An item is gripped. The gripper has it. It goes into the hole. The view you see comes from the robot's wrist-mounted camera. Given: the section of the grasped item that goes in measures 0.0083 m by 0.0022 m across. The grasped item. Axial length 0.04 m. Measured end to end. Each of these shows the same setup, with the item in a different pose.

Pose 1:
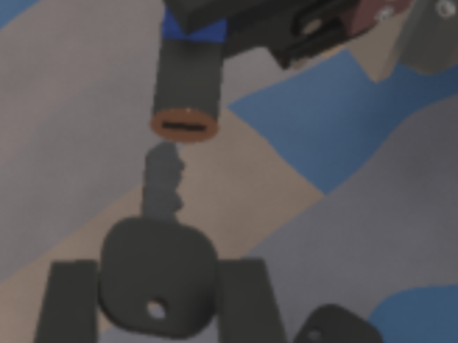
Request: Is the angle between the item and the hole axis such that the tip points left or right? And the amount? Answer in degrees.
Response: 2° left
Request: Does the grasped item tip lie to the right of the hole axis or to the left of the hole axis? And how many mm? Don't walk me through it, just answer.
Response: 3 mm left
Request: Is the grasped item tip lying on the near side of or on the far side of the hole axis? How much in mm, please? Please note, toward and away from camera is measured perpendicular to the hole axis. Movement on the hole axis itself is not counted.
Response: 2 mm to the near side
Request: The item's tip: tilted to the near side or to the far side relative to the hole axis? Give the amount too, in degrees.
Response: 5° to the far side
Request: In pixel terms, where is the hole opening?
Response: [184, 126]

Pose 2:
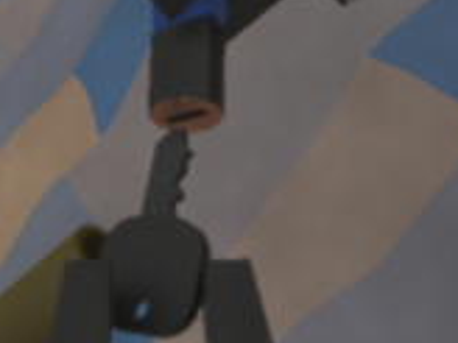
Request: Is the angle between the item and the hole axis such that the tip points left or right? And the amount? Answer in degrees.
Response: 10° right
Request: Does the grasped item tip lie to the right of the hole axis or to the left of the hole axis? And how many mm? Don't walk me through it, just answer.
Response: 1 mm left
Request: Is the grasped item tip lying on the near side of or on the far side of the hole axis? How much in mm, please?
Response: 1 mm to the far side
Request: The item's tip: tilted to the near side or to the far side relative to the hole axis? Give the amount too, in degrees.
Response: 5° to the near side
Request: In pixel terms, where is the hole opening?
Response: [185, 116]

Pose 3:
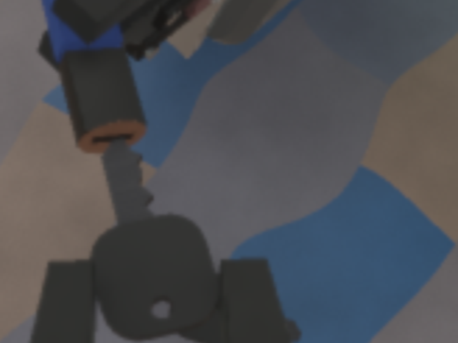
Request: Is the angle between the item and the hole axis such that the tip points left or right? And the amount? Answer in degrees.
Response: 0°
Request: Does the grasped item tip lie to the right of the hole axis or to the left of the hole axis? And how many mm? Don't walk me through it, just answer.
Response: 1 mm right
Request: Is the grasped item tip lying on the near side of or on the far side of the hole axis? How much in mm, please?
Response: 2 mm to the near side
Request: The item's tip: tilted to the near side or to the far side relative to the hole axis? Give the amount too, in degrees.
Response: 5° to the far side
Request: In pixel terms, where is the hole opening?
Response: [112, 138]

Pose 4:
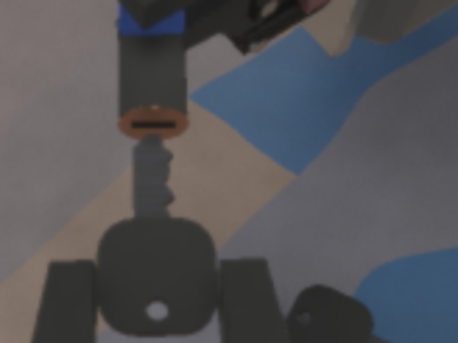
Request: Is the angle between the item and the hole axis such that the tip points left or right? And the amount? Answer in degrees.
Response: 0°
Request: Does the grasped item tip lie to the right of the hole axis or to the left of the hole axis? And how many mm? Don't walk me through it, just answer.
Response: 0 mm
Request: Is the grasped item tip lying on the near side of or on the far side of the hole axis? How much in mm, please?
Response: 0 mm
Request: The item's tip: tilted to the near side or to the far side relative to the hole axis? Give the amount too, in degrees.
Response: 0°
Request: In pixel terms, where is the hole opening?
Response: [153, 124]

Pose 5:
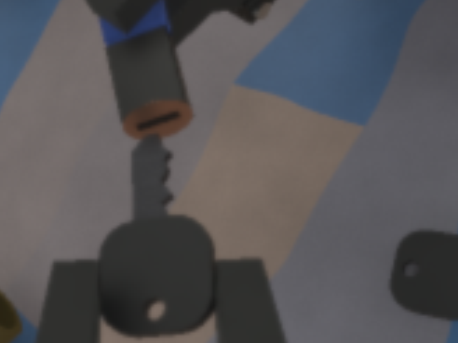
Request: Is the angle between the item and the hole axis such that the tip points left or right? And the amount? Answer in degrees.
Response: 11° right
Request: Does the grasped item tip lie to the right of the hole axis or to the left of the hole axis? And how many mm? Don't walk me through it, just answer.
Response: 2 mm left
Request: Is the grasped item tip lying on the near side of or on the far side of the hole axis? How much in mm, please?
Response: 1 mm to the far side
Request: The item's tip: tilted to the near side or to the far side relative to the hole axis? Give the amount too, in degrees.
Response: 2° to the near side
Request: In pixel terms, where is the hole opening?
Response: [158, 120]

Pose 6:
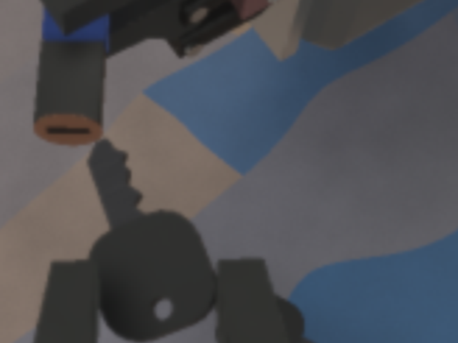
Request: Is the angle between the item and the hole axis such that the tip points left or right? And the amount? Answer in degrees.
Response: 21° left
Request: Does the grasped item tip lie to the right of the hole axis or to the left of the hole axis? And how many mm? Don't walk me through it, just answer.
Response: 7 mm right
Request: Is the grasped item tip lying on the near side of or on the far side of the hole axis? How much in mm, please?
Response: 3 mm to the near side
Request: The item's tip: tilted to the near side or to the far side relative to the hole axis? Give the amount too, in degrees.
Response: 2° to the far side
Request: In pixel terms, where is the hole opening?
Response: [68, 130]
